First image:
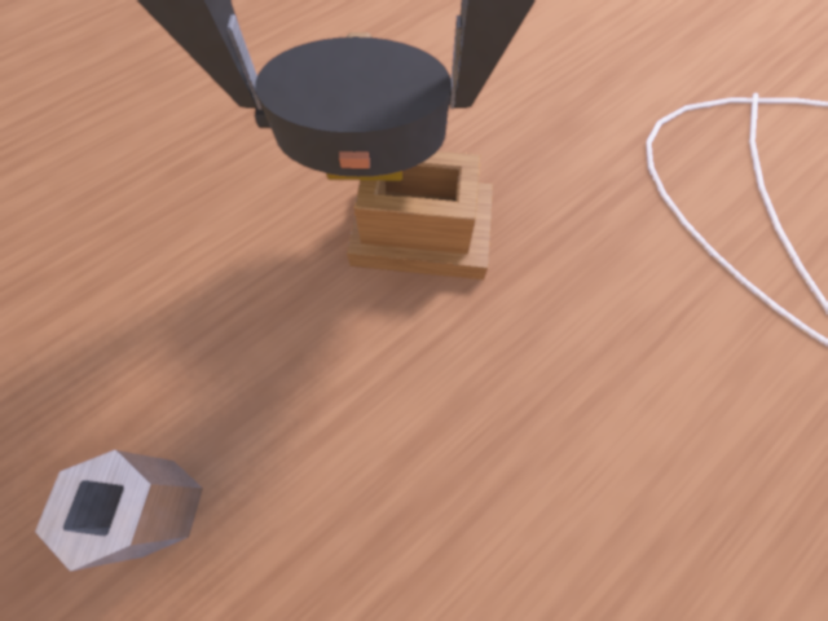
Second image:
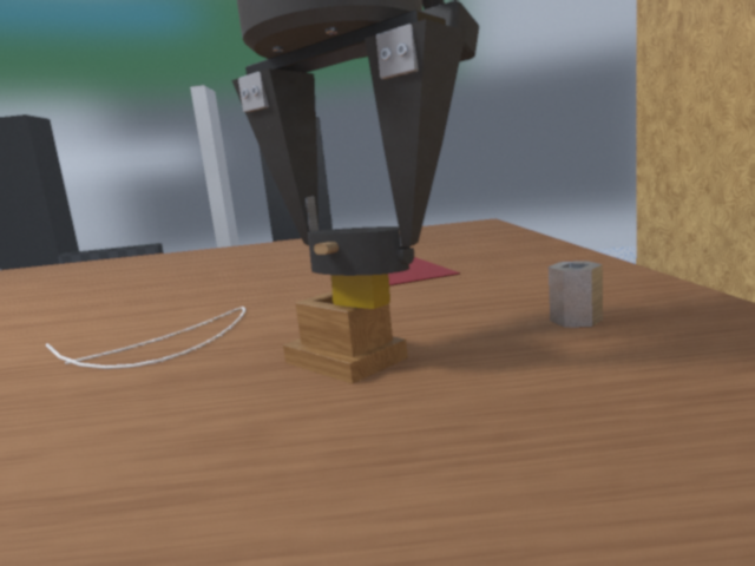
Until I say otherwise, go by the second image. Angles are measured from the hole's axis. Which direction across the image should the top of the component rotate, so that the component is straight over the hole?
Left
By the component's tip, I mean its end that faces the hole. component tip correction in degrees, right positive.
2
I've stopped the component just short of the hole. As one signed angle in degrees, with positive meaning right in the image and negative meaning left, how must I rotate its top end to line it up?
-2°
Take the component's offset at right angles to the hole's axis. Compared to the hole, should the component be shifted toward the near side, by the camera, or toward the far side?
Toward the far side, 18 mm.
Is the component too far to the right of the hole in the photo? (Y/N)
Y
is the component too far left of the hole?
no
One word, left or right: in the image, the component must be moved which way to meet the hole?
left
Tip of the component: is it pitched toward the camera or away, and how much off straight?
Toward, 2°
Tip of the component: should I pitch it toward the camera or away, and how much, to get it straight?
Away, 2°
